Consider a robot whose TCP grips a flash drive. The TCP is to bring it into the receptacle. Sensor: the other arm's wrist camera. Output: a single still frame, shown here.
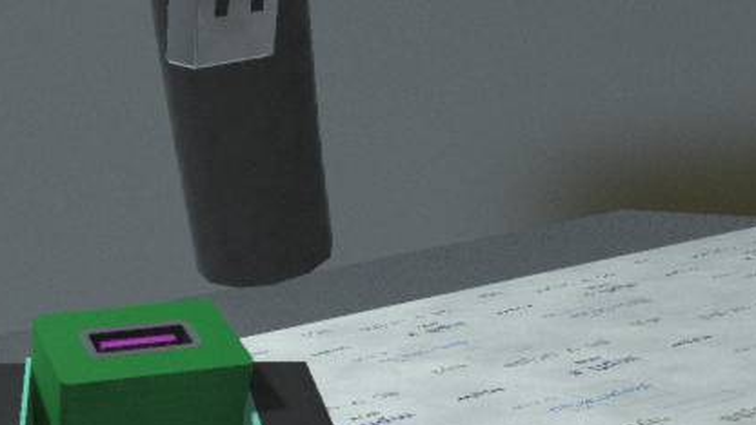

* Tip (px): [220, 58]
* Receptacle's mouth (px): [140, 338]
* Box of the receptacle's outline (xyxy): [87, 324, 194, 354]
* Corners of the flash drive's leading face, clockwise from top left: [164, 62], [244, 48], [274, 55], [194, 69]
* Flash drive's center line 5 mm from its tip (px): [223, 9]
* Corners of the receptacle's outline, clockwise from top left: [87, 334], [181, 324], [194, 343], [97, 354]
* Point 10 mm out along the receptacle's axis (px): [145, 265]
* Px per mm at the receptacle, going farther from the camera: 4.1
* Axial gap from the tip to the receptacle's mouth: 34 mm
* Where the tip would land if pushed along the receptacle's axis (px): [193, 336]
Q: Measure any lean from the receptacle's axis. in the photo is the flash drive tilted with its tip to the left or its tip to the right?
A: right
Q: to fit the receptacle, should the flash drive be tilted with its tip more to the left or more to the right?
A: left
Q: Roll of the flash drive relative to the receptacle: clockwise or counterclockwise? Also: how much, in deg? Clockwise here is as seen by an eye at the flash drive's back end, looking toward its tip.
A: 24° counterclockwise
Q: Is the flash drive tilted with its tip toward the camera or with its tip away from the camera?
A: It's tilted 6° with its tip toward the camera.
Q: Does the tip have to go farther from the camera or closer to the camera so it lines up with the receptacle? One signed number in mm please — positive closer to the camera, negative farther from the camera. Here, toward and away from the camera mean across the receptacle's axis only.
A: 2
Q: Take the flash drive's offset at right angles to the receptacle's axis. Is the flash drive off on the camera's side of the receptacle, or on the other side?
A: the other side
